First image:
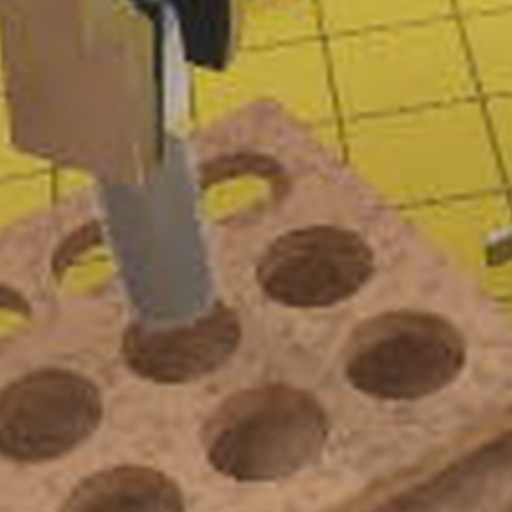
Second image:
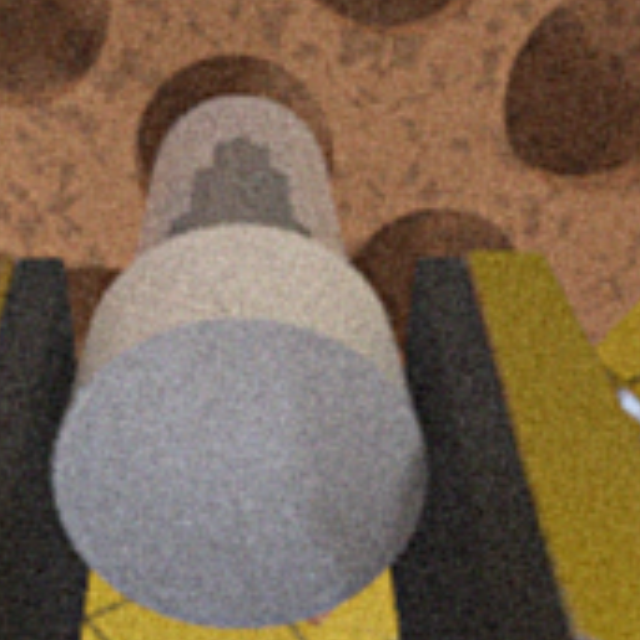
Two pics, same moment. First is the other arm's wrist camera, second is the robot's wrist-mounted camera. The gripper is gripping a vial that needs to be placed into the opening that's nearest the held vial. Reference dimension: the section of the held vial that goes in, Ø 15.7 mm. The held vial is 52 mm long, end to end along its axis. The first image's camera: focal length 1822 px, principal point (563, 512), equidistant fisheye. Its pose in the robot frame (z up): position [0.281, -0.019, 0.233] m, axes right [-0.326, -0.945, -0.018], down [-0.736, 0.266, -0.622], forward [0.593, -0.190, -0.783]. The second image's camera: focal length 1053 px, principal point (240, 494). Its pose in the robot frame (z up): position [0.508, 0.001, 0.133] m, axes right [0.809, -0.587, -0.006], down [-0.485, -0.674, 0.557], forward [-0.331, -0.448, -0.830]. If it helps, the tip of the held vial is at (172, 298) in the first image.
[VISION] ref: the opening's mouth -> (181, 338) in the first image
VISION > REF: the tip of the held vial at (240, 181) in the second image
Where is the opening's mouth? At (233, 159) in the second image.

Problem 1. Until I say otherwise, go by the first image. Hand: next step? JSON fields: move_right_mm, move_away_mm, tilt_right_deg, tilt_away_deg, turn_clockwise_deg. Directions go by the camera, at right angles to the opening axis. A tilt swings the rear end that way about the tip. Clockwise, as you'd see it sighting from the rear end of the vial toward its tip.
{"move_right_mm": -0.1, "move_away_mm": -0.8, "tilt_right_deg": 0, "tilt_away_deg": -1, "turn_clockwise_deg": 0}

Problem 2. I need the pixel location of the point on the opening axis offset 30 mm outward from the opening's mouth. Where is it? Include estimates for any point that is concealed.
(147, 197)

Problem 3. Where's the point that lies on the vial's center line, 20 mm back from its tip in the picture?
(149, 202)

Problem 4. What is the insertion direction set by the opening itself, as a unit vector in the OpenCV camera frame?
[0.02, 0.62, 0.78]

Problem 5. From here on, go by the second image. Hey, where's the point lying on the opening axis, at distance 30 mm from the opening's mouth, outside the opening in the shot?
(229, 276)

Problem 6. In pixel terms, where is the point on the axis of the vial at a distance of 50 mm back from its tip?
(240, 469)

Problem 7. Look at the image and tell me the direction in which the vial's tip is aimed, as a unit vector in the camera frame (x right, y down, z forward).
[0.00, -0.55, 0.83]

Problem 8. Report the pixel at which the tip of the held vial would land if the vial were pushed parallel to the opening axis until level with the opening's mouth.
(240, 156)

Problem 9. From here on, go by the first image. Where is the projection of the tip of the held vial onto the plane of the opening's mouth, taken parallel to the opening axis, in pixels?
(181, 334)
